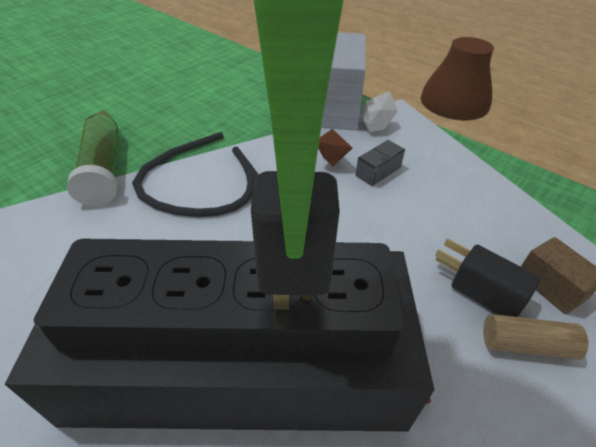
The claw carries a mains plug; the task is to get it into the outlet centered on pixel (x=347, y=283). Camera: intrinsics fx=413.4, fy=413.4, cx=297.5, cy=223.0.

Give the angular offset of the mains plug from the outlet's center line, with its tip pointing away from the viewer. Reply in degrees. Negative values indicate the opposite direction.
0
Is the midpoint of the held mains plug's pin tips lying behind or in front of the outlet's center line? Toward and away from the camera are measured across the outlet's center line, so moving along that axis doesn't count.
In front
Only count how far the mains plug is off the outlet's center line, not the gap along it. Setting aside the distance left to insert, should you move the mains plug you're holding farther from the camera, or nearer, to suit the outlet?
Farther
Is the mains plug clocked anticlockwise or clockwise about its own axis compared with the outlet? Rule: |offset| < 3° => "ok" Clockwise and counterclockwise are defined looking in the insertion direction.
ok
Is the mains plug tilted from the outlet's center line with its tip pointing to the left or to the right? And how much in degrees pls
0°
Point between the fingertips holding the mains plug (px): (295, 219)
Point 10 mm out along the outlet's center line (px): (350, 270)
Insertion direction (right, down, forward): [-0.02, 0.69, 0.72]
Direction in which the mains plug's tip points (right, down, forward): [-0.02, 0.69, 0.72]
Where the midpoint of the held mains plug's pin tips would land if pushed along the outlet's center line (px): (293, 297)
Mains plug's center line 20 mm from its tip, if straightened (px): (294, 267)
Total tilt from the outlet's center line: 0°
